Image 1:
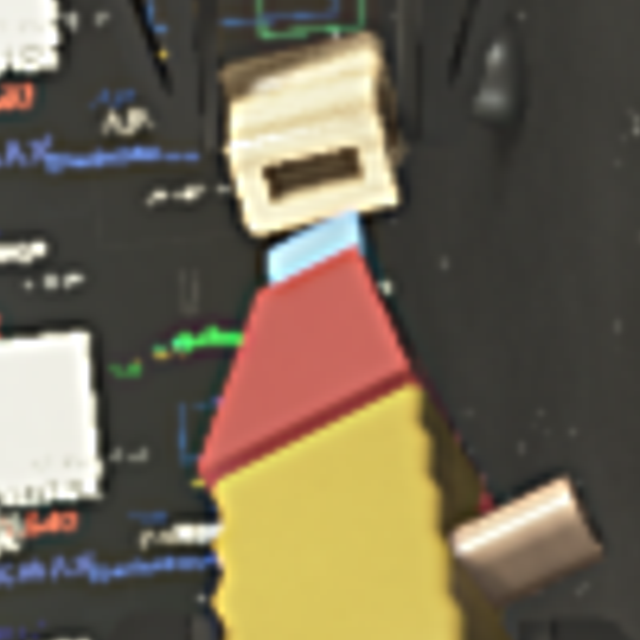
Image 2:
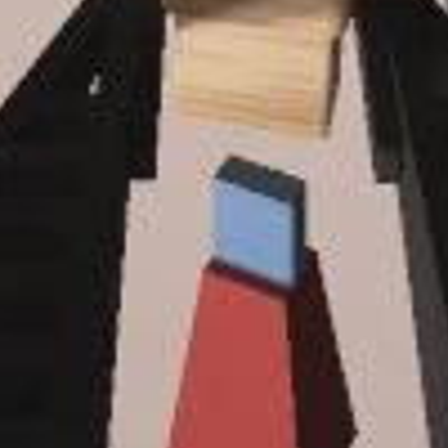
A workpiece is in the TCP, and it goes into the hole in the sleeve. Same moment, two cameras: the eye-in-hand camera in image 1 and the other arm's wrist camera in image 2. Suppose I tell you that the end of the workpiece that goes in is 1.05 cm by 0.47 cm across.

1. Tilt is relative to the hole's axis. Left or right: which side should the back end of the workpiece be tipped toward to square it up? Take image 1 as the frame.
Left
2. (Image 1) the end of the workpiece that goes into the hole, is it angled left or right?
left
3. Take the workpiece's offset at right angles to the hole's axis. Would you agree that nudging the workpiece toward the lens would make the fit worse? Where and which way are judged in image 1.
No
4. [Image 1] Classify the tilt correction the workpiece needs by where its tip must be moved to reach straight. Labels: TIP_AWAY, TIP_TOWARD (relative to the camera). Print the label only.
TIP_AWAY
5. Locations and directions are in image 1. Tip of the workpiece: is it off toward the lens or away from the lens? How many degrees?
Toward the lens, 2°
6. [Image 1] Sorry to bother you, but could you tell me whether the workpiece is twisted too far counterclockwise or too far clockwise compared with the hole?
Counterclockwise
